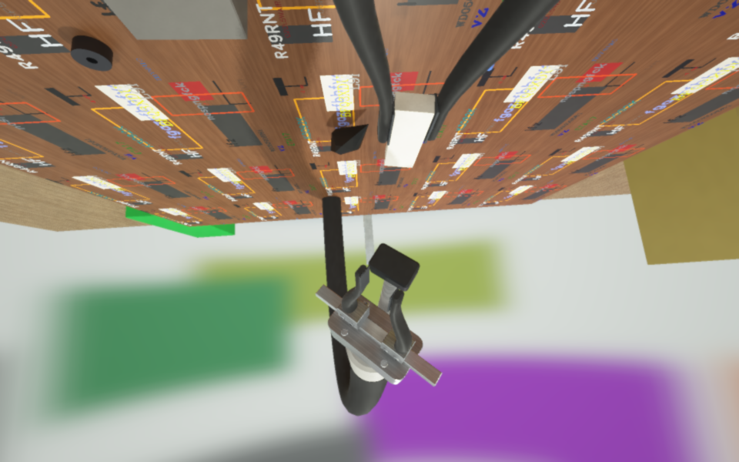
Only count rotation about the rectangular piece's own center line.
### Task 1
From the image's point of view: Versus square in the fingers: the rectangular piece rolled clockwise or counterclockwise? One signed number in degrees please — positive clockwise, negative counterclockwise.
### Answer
8
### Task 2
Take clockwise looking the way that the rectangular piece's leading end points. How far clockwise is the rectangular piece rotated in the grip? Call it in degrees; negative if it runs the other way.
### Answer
8
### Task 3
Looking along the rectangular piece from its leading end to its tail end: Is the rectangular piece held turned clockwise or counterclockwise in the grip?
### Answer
counterclockwise
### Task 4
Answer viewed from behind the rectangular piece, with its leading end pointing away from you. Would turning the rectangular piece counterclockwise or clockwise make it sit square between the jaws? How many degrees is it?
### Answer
counterclockwise, 8°
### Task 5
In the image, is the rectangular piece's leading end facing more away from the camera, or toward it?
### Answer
away
